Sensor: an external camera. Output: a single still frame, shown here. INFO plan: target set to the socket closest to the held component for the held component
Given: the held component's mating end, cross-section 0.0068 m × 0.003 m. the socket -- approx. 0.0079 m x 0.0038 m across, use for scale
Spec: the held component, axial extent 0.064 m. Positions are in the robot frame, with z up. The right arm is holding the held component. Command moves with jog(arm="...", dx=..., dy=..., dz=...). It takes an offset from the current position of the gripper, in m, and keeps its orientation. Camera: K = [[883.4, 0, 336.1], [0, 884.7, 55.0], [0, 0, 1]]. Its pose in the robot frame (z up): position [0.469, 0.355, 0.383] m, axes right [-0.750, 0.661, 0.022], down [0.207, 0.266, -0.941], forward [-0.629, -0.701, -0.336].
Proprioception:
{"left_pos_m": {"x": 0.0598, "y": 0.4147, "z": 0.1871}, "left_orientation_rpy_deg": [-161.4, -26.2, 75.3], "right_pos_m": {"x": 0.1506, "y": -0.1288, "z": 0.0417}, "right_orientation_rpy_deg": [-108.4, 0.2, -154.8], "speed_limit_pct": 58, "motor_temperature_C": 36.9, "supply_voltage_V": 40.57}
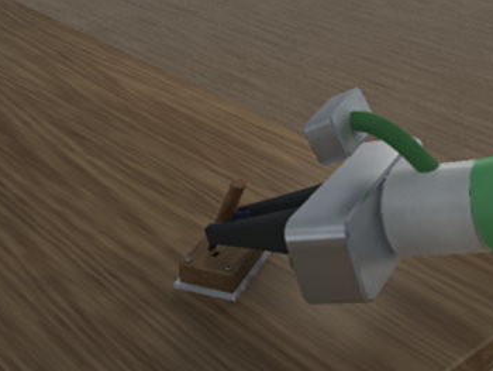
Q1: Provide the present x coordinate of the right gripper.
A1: 0.1506
